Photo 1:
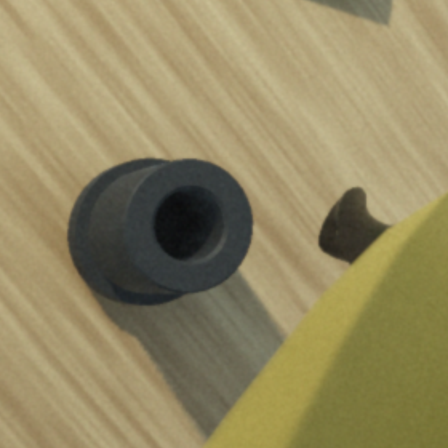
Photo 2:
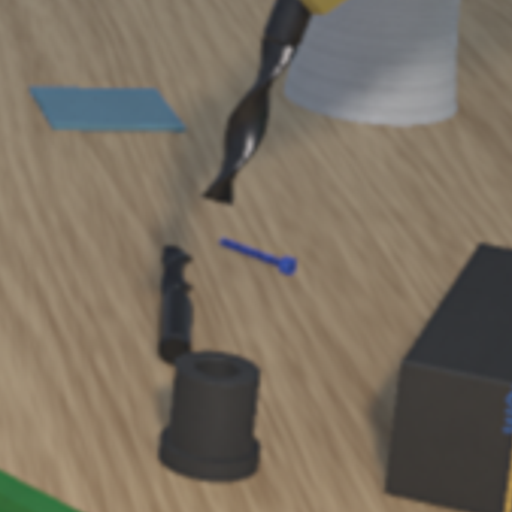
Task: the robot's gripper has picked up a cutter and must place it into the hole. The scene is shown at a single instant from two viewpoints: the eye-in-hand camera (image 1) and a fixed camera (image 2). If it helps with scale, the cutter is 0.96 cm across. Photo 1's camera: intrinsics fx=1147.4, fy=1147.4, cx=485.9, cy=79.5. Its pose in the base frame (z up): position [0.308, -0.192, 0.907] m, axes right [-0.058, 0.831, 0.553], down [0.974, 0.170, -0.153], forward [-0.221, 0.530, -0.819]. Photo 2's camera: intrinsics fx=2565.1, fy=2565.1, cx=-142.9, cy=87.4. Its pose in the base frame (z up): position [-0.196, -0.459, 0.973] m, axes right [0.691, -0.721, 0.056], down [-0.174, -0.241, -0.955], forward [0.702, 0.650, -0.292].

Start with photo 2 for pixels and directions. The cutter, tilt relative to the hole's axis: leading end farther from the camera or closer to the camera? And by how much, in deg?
6° closer

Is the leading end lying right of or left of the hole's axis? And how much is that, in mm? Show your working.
Leading end at [216, 200], hole at [218, 366]
Gap along the axis ≈ 41.3 mm
Pushed straight in, it lands at [200, 358]
Its miss has a component of 18.2 px left
Scale that way ≈ 4.12 px/mm
Offset = 18.2 / 4.12 = 4.4 mm
=> 4.4 mm left

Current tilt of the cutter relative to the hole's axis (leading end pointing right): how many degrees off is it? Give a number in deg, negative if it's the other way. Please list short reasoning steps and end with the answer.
Leading end at [216, 200]
50 mm back along its center line: [293, 9]
If it were straight, that would be at [237, 0]
The difference has a component of 56.5 px right
At about 4.28 px/mm, that's 56.5 / 4.28 = 13.2 mm
Its back end leans asin(13.2 / 50) = 15° that way, so its leading end points left
=> -15

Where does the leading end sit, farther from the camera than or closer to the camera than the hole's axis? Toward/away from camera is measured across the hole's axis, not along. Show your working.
Photo 2: leading end at [216, 200], hole at [218, 366]
Photo 1: leading end at [342, 219], hole at [190, 225]
Let g be the gap along the axis, d the offset away from photo 2's camera, and s the offset to the right in photo 2
s ≈ -4.4 mm
In photo 2 it looks 39.7 mm out along the axis: 0.92 g + 0.38 d = 39.7
In photo 1 it looks 2.1 mm across the axis (down is positive): 0.94 d + 0.35 s = 2.1
Solving: g = 41.6 mm, d = 3.9 mm
=> Farther

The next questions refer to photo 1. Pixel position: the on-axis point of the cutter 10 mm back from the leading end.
[364, 233]

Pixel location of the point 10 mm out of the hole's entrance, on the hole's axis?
[213, 221]

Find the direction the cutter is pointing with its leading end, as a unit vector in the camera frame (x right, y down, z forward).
[-0.38, -0.05, 0.92]

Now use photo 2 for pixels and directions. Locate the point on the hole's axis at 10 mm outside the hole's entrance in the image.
[222, 328]

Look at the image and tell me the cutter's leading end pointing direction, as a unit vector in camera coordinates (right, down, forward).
[-0.33, 0.92, 0.23]

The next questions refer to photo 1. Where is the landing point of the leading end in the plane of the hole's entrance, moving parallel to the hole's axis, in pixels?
[225, 233]
